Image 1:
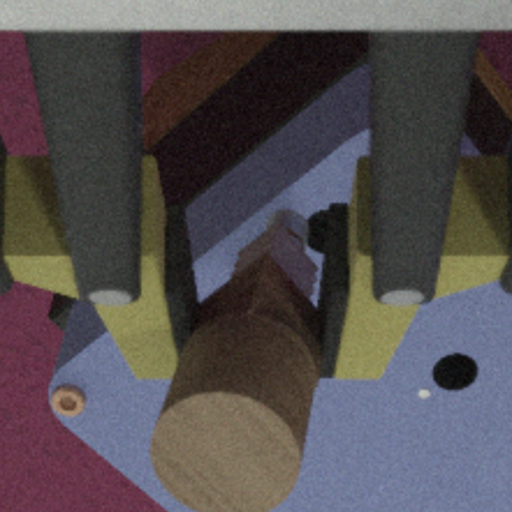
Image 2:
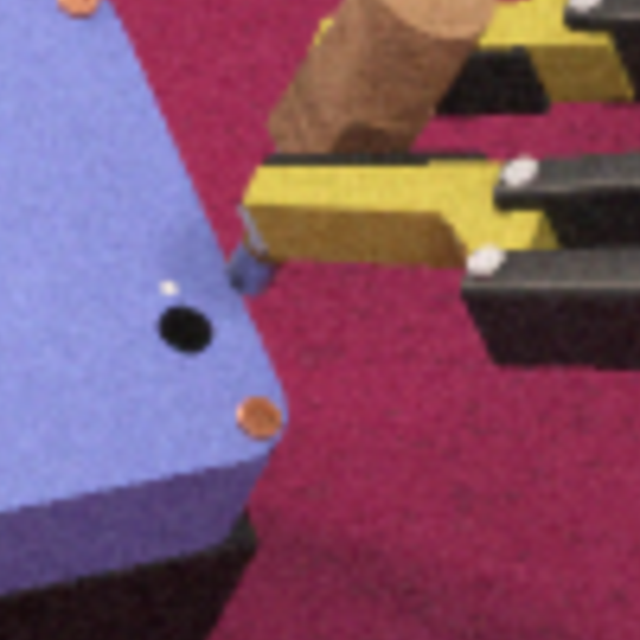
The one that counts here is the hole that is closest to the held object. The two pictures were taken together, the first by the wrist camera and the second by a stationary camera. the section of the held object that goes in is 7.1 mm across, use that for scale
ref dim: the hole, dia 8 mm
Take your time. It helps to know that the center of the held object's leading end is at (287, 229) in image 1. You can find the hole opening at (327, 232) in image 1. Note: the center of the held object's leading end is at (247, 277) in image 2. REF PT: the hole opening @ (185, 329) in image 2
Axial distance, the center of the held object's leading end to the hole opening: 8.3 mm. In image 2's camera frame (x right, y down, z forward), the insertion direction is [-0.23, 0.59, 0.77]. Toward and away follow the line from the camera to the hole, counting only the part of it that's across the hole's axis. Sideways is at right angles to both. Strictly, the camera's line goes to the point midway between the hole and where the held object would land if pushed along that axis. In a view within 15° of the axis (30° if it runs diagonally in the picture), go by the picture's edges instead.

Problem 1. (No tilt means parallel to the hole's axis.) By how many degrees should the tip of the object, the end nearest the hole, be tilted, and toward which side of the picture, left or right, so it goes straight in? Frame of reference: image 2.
5° to the right

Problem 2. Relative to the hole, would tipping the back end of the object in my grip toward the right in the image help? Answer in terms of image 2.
No

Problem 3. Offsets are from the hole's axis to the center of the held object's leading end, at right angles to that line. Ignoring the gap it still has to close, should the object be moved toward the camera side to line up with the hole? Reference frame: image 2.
Yes

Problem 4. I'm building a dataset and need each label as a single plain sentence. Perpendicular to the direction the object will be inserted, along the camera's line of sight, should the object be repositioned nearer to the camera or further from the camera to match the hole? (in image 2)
It should be repositioned nearer to the camera.

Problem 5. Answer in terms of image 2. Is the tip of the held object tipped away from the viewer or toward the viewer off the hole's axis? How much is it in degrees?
5° toward
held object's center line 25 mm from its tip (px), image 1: (267, 301)
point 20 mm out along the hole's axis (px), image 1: (328, 296)
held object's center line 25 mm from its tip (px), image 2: (314, 171)
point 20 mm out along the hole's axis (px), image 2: (222, 251)
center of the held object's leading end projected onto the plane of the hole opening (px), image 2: (231, 309)
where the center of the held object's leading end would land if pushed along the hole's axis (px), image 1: (288, 204)

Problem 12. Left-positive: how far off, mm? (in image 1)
6.6 mm

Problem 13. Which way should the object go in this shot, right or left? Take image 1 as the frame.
It should go right.
